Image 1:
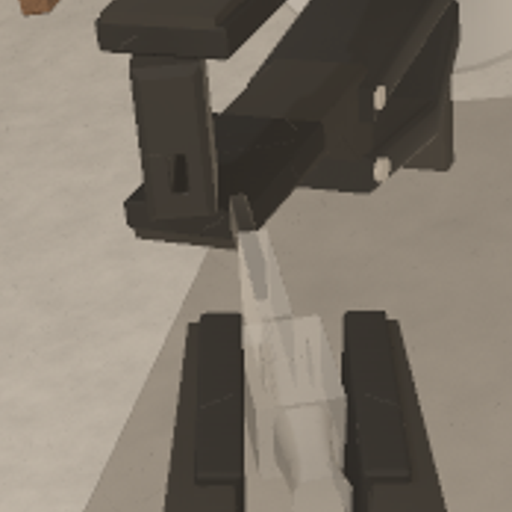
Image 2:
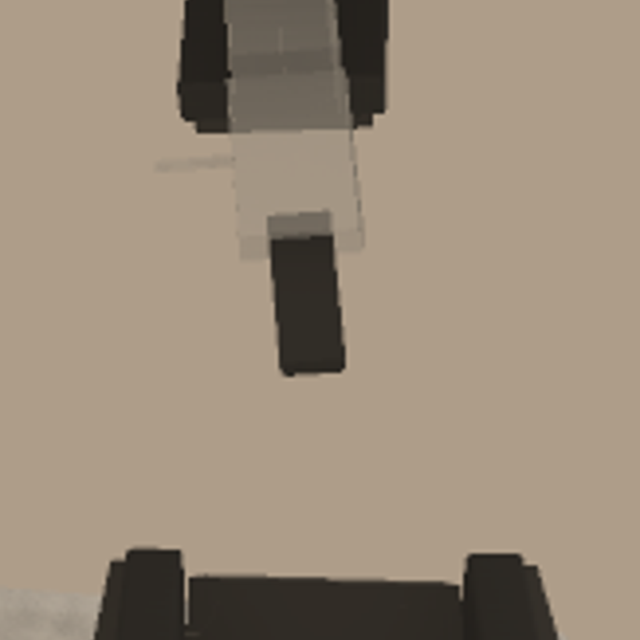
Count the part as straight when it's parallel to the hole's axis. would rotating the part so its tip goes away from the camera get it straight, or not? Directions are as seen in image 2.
no
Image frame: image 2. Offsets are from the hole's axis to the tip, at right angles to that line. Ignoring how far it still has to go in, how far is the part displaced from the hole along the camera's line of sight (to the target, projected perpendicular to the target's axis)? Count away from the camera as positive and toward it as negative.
-9.7 mm
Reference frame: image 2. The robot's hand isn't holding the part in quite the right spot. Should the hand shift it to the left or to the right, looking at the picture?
It should shift it to the left.
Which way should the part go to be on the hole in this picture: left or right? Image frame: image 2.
left
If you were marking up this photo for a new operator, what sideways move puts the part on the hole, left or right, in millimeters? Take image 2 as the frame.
Left, 2.4 mm
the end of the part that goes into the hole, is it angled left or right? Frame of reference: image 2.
right
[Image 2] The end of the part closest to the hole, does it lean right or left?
It leans right.
